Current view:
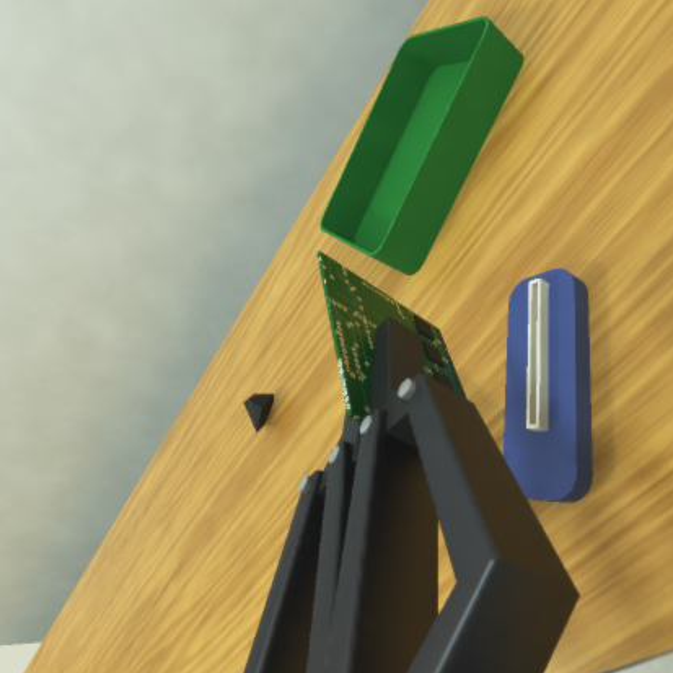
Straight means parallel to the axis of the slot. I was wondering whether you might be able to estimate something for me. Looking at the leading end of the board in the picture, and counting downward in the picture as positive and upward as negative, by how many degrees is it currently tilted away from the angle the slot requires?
+7°
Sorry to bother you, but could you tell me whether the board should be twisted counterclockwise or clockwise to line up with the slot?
Clockwise
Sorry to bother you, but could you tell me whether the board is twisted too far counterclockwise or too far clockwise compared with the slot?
Counterclockwise
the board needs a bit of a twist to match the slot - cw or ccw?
cw
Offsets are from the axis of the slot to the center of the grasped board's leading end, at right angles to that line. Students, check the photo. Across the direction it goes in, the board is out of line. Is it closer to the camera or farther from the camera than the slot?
Closer
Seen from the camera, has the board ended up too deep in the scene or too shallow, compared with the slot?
Too shallow
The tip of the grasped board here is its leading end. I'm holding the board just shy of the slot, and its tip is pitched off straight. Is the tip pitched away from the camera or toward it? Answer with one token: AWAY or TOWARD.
AWAY
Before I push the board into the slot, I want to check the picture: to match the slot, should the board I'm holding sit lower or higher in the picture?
higher
